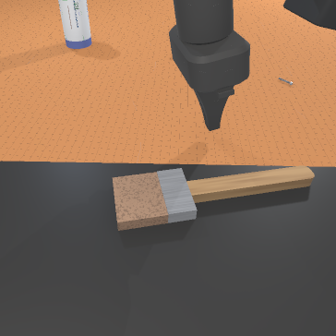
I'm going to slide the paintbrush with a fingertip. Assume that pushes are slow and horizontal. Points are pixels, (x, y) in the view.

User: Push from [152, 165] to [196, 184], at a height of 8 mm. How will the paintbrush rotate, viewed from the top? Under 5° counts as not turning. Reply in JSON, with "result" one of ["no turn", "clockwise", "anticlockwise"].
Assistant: {"result": "no turn"}
